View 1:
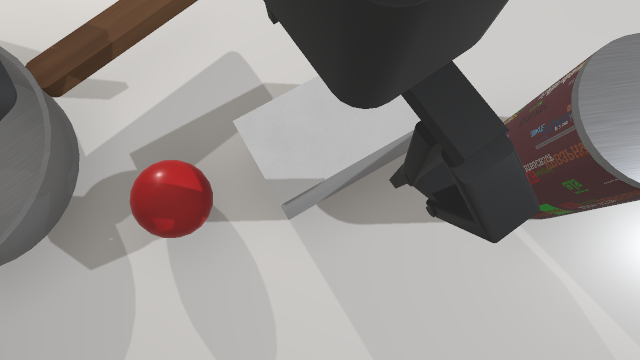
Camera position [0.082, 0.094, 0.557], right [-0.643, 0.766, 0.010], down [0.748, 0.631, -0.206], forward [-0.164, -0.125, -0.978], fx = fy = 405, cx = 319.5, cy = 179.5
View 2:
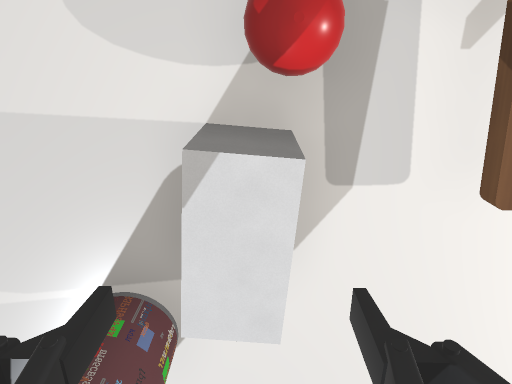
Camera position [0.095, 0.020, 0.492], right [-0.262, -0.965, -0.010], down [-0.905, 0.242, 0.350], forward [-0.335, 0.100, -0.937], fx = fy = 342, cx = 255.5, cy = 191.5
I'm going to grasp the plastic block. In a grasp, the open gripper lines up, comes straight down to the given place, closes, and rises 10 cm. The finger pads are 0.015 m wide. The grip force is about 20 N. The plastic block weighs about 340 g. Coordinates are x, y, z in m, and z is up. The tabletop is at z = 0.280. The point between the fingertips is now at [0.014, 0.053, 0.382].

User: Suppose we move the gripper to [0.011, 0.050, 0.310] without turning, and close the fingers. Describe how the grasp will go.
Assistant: It's held firmly, and lifts cleanly.

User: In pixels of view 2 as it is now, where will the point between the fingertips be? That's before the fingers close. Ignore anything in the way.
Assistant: [247, 225]

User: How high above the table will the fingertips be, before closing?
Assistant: 0.030 m

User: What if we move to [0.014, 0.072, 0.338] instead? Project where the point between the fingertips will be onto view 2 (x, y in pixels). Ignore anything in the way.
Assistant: [202, 254]

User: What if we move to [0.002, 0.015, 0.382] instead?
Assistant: [333, 305]
